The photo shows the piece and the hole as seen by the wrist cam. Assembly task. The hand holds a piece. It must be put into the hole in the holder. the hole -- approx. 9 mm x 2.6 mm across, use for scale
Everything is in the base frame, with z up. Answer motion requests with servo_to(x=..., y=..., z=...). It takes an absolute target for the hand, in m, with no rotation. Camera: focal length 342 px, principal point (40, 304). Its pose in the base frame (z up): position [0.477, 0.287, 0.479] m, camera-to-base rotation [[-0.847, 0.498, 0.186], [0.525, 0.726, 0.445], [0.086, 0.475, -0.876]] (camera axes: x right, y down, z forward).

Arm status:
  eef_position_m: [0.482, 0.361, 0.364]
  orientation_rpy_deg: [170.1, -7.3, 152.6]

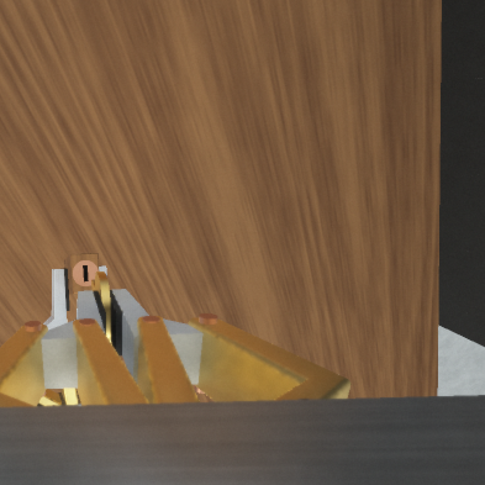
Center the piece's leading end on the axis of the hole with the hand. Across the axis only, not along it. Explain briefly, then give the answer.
Now at [0.482, 0.361, 0.364]
Move by [-0.002, -0.004, -0.003]
x: 0.482 - 0.002 = 0.480
y: 0.361 - 0.004 = 0.357
z: 0.364 - 0.003 = 0.361
So: servo_to(x=0.480, y=0.357, z=0.361)
